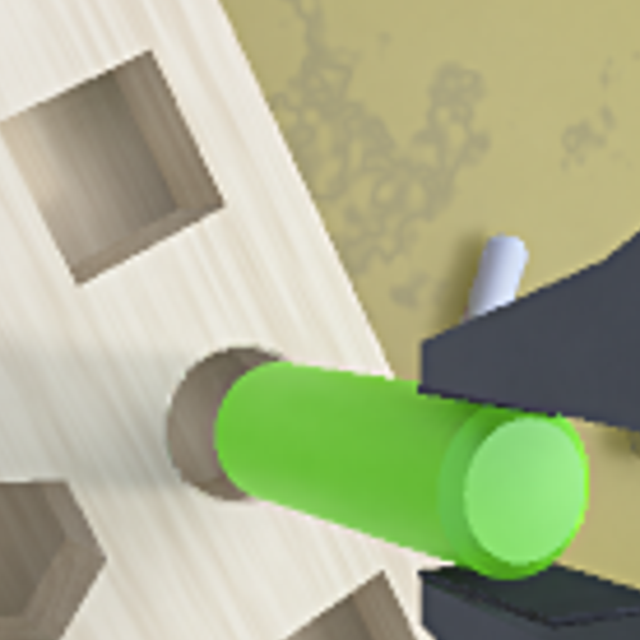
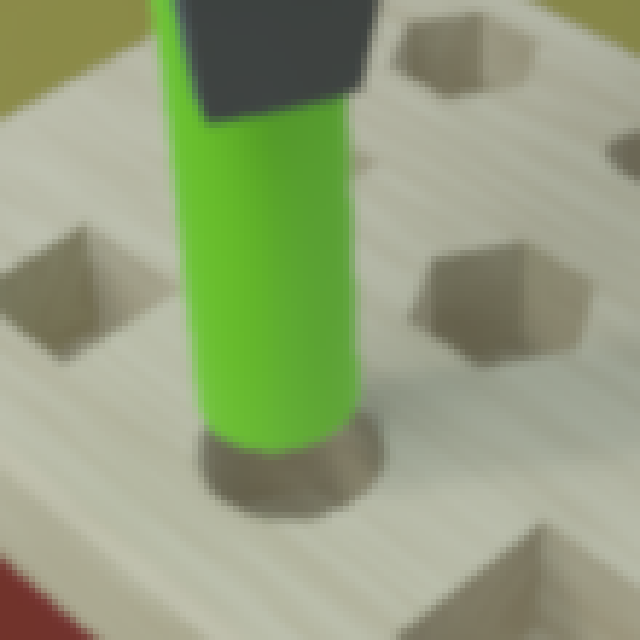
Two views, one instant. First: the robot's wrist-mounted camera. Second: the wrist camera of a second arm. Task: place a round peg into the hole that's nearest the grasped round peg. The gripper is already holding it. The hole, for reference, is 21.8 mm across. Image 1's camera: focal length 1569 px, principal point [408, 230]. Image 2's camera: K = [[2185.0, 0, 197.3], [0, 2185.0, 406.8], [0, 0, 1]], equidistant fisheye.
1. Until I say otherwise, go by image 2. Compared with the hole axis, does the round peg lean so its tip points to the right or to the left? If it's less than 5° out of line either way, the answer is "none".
none
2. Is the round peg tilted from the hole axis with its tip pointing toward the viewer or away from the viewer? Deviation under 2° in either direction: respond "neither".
neither
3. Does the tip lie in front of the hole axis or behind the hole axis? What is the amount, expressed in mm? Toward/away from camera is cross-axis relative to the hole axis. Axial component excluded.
0.3 mm in front
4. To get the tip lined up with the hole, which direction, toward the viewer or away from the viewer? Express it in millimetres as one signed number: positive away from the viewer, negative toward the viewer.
0.3
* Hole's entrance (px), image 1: [241, 424]
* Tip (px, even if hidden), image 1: [273, 429]
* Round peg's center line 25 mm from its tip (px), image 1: [357, 449]
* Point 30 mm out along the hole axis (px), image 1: [336, 448]
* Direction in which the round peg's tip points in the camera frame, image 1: [-0.49, 0.01, 0.87]
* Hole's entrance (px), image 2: [292, 449]
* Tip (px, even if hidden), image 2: [278, 403]
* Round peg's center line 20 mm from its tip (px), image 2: [268, 271]
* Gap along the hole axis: 7.9 mm
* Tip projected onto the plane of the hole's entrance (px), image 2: [281, 451]
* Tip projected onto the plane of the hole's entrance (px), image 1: [250, 423]
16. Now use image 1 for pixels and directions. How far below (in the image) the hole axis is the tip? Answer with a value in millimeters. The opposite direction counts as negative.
-0.4
